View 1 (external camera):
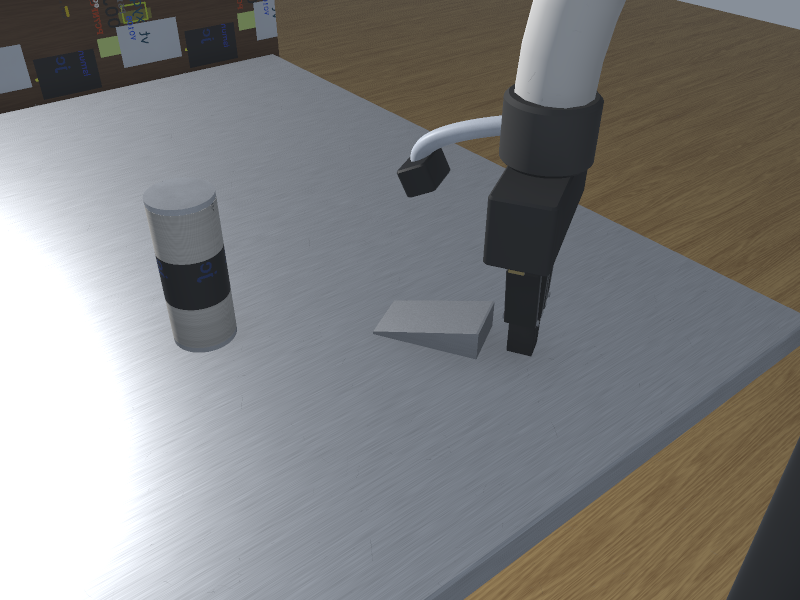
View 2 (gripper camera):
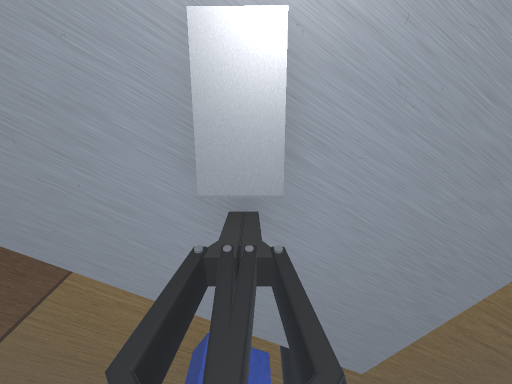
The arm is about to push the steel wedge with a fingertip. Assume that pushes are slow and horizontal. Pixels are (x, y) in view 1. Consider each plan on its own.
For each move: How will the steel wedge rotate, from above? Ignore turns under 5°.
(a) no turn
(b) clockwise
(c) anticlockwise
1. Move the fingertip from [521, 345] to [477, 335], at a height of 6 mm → a
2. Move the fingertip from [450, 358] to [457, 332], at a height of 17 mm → c
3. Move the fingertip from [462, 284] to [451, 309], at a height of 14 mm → a
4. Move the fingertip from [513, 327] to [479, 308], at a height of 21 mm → c
